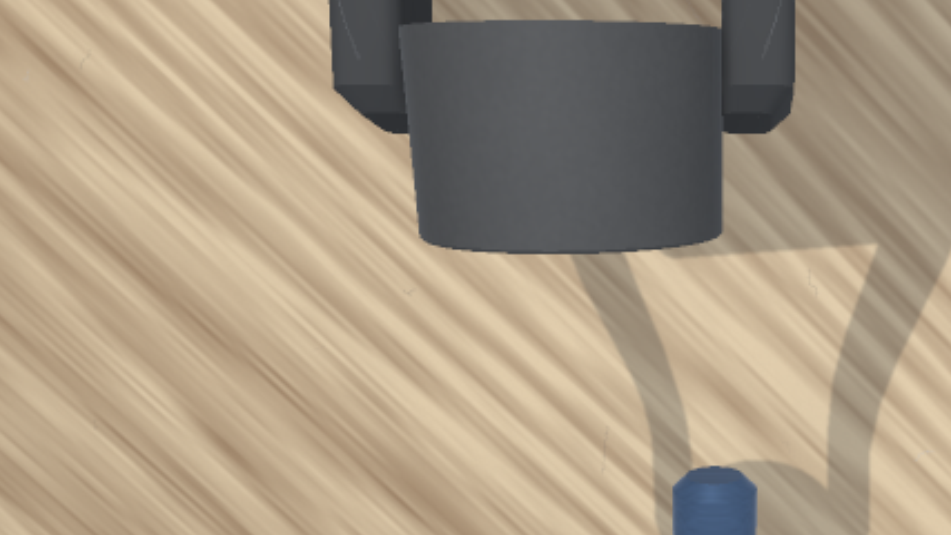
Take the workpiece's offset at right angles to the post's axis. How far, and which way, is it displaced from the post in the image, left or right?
14 mm left

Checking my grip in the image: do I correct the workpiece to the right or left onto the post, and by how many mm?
Right, 14 mm

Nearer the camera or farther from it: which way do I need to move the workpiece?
Farther from it.
